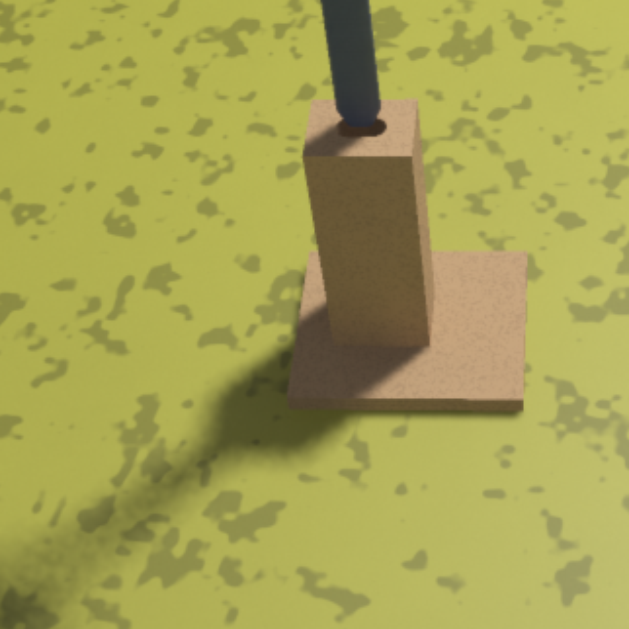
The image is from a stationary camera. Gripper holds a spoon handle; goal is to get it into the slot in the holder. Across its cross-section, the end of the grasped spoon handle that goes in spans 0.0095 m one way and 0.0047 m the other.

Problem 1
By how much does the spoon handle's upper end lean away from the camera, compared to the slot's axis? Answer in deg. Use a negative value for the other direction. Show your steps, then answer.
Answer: If it were straight, the spoon handle would be seen about 49° from end-on
It's seen about 49° from end-on
Its upper end leans 49 - 49 = 0°
Final answer: 0
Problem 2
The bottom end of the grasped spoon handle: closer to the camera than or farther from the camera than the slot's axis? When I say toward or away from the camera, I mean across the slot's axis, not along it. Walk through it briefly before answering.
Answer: Bottom at (360, 122), slot at (360, 127)
Gap along the axis ≈ 0.4 mm
Pushed straight in, it lands at (360, 123)
Its miss has a component of 3.9 px farther from the camera
Scale that way ≈ 3.13 px/mm
Offset = 3.9 / 3.13 = 1.2 mm
Final answer: farther
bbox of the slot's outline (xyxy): [334, 117, 386, 137]
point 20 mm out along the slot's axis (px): (351, 51)
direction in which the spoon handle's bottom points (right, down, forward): [0.06, 0.65, 0.75]
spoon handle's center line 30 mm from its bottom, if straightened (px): (345, 5)
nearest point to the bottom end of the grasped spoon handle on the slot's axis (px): (360, 126)
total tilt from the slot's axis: 0°
